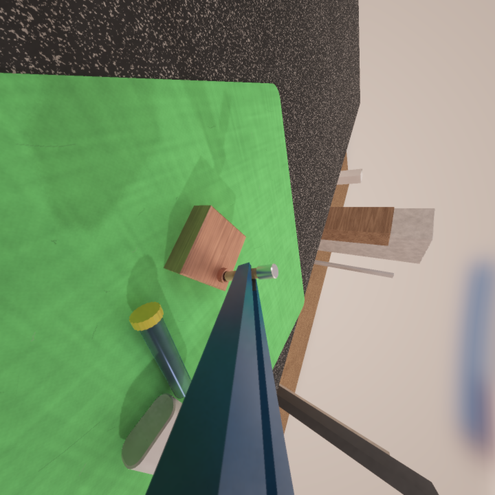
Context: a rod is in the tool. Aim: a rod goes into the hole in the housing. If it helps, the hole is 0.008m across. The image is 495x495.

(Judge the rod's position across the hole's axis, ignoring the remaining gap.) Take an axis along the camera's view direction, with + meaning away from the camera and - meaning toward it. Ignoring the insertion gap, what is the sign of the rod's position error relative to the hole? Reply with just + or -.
-
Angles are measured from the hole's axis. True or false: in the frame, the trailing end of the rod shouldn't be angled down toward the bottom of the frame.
False
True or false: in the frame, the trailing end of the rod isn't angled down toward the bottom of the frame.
True
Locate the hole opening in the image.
(226, 276)
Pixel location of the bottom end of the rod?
(227, 276)
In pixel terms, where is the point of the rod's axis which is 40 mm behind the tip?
(273, 271)
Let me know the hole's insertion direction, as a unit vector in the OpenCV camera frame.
[-0.80, -0.13, 0.59]
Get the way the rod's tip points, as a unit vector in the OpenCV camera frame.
[-0.82, 0.17, 0.55]
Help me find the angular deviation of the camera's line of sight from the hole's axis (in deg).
50°
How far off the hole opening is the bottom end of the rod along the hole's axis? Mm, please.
4 mm
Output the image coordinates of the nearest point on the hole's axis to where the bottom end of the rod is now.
(230, 277)
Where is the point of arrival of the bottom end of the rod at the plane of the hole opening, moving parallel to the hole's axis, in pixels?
(224, 275)
